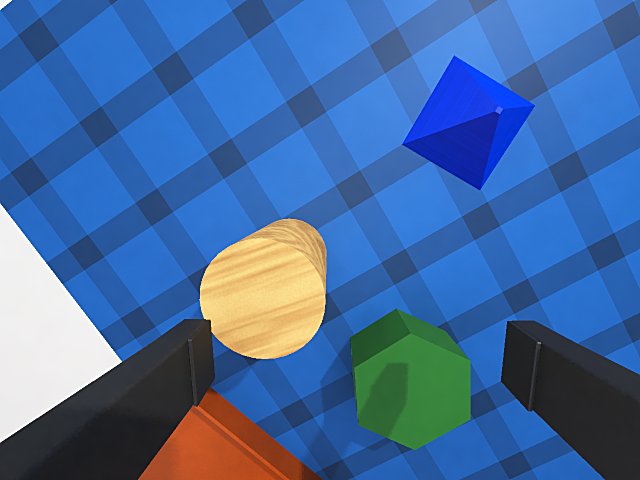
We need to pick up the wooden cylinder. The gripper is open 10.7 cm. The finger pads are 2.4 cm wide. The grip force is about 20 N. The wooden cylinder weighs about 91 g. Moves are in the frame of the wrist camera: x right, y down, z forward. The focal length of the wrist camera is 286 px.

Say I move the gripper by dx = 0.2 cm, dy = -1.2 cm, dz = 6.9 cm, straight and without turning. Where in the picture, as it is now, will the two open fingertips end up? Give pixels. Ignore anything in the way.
(258, 287) and (433, 288)

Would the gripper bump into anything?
Yes.

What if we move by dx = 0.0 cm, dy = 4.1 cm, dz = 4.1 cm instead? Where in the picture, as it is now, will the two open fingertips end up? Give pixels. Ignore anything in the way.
(242, 397) and (451, 400)

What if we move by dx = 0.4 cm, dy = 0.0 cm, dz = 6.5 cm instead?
(259, 307) and (438, 308)
